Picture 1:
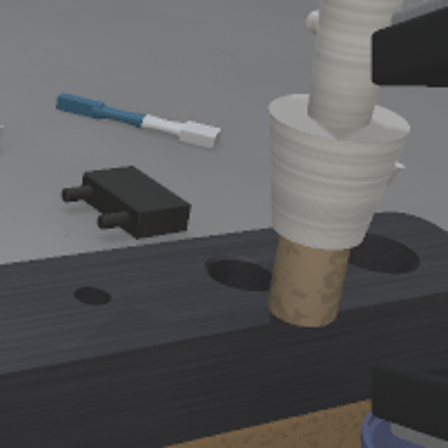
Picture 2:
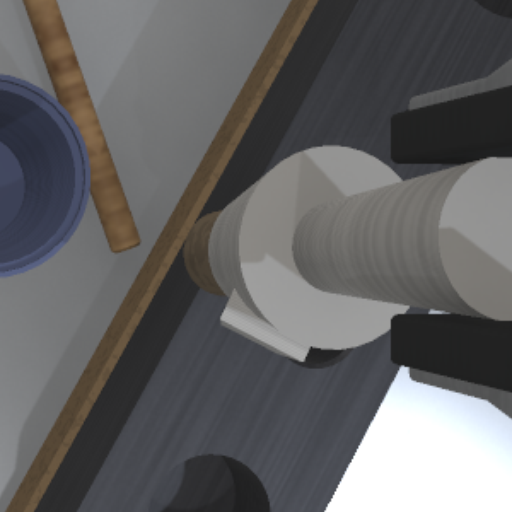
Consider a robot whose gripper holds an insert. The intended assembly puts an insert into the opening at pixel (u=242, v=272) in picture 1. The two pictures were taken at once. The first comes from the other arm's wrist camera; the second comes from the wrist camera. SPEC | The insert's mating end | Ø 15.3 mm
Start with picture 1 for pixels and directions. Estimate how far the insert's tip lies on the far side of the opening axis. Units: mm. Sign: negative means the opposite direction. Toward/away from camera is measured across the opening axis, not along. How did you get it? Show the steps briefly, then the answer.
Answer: Picture 1: tip at (301, 310), opening at (242, 272)
Picture 2: tip at (222, 253), opening at (316, 318)
Let g be the gap along the axis, d the offset away from picture 1's camera, and s the offset to the right in picture 1
s ≈ 14.8 mm
In picture 1 it looks -5.5 mm out along the axis: 0.9 g + 0.43 d - 0.01 s = -5.5
In picture 2 it looks -9.5 mm across the axis (down is positive): 0.91 d + 0.41 s = -9.5
Solving: g = 2.2 mm, d = -17.1 mm
So: -17.1
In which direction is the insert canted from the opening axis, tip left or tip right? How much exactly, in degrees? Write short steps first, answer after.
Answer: Tip at (301, 310)
50 mm back along its center line: (342, 96)
If it were straight, that would be at (351, 97)
The difference has a component of 8.6 px left
At about 4.97 px/mm, that's 8.6 / 4.97 = 1.7 mm
Its tail end leans asin(1.7 / 50) = 2° that way, so its tip points right
So: right, 2°
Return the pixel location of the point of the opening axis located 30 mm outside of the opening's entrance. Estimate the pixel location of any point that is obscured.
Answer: (267, 155)
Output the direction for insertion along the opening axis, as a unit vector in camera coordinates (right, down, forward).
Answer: [-0.12, 0.90, 0.42]
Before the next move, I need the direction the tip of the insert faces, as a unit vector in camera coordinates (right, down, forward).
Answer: [-0.09, 0.91, 0.41]
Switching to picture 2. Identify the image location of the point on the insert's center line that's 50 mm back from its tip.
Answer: (349, 246)
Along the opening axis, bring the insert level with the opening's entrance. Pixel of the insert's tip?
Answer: (218, 253)
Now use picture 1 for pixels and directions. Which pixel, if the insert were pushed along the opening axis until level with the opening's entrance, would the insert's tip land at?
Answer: (299, 318)
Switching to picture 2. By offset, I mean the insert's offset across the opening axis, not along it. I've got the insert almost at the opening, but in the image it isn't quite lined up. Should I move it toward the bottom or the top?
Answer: bottom
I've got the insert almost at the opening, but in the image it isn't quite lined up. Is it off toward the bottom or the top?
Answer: top
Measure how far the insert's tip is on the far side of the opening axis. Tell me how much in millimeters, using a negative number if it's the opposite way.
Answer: -19.9
